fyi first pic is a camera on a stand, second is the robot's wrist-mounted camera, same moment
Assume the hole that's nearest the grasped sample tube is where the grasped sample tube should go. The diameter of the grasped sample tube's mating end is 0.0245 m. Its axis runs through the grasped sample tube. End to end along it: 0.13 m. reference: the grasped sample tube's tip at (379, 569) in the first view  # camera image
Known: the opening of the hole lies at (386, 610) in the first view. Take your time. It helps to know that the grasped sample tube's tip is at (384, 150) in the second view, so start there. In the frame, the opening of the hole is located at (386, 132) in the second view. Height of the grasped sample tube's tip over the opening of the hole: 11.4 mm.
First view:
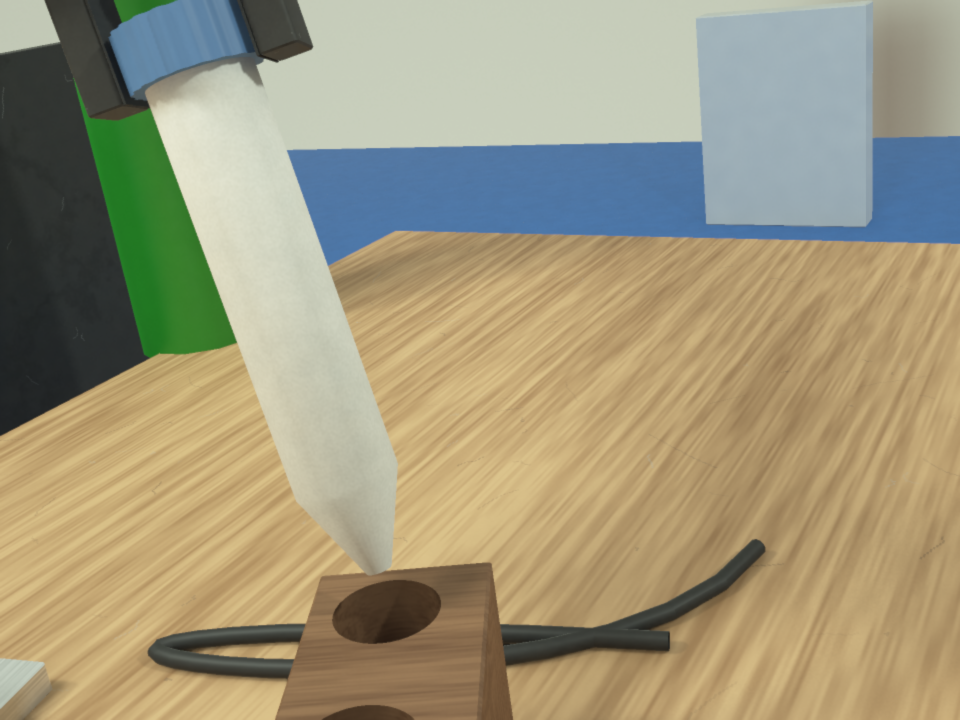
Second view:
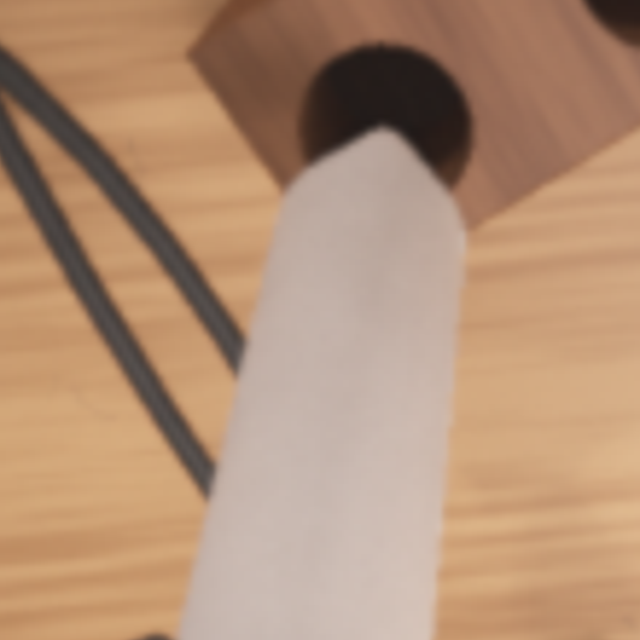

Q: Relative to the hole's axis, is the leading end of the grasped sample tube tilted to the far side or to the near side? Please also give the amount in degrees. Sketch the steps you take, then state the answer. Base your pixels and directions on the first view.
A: If it were straight, the grasped sample tube would be seen about 59° from end-on
It's seen about 74° from end-on
Its rear end leans 74 - 59 = 15° to the far side, so its leading end points to the near side
=> near side, 15°
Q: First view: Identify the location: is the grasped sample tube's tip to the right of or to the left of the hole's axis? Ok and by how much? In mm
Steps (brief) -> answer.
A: Leading end at (379, 569), hole at (386, 610)
Gap along the axis ≈ 11.4 mm
Pushed straight in, it lands at (386, 610)
Its miss has a component of 0.2 px left
Scale that way ≈ 4.29 px/mm
Offset = 0.2 / 4.29 = 0.0 mm
=> 0.0 mm
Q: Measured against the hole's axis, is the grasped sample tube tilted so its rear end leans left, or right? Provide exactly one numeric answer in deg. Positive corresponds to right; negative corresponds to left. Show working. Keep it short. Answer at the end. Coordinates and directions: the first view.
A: Leading end at (379, 569)
50 mm back along its center line: (305, 366)
If it were straight, that would be at (343, 370)
The difference has a component of 37.2 px left
At about 4.58 px/mm, that's 37.2 / 4.58 = 8.1 mm
Its rear end leans asin(8.1 / 50) = 9° that way, so its leading end points right
=> -9
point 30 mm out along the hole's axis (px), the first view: (366, 498)
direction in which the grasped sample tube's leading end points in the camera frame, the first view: [0.32, 0.94, 0.14]
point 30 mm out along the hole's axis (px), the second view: (379, 184)
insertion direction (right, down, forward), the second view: [-0.07, -0.48, 0.87]
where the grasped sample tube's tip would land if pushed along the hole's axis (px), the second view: (387, 131)
